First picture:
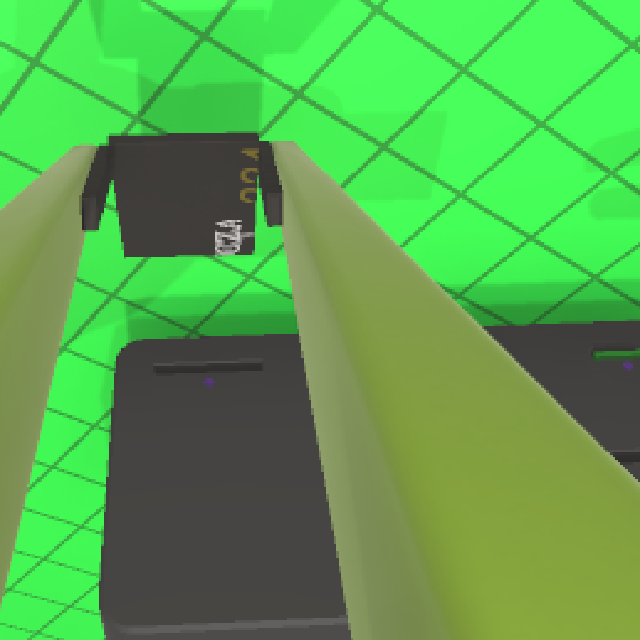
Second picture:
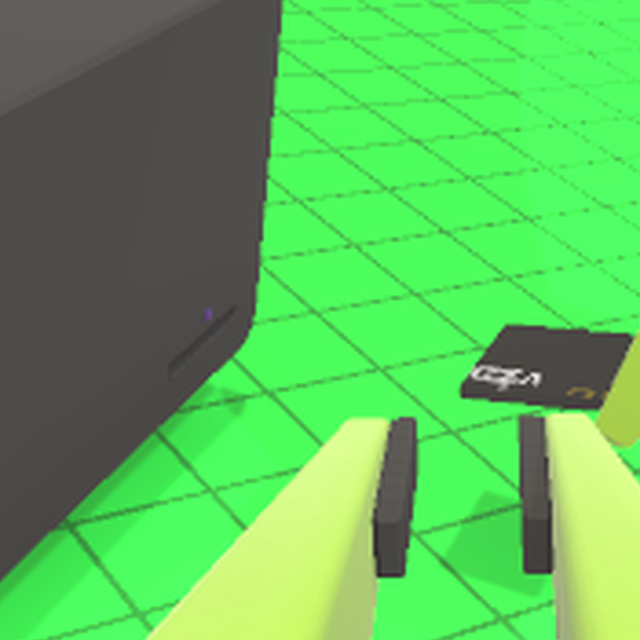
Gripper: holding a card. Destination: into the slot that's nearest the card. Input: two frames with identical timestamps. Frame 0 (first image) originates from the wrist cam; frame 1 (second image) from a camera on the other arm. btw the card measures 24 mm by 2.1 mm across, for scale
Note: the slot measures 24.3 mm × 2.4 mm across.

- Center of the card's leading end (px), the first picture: [189, 251]
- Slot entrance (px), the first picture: [208, 366]
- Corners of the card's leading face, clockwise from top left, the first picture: [124, 248], [253, 245], [253, 255], [124, 258]
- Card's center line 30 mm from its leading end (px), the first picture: [183, 146]
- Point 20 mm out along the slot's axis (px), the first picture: [206, 306]
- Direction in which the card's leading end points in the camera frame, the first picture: [0.00, 0.65, 0.76]
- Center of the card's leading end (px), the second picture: [483, 359]
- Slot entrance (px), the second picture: [204, 339]
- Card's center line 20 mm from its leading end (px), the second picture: [609, 370]
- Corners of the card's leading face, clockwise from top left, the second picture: [505, 322], [505, 334], [459, 398], [458, 385]
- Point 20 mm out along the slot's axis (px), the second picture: [321, 373]
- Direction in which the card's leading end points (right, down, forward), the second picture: [-0.96, -0.10, 0.25]
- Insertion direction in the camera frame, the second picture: [-0.95, -0.28, 0.15]
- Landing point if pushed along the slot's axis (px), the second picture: [216, 282]
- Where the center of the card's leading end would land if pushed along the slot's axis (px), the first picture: [195, 400]
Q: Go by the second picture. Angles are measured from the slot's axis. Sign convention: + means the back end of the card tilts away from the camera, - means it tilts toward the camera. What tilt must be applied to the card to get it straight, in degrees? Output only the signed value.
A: +6
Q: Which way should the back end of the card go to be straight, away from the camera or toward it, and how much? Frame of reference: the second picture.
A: Away from the camera, 6 degrees.
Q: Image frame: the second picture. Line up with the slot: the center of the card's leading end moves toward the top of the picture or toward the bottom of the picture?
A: Down
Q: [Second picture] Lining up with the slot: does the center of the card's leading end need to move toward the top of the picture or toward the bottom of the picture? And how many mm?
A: Down, 9.2 mm
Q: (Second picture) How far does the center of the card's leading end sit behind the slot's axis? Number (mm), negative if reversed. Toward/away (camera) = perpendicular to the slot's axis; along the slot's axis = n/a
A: -1.7
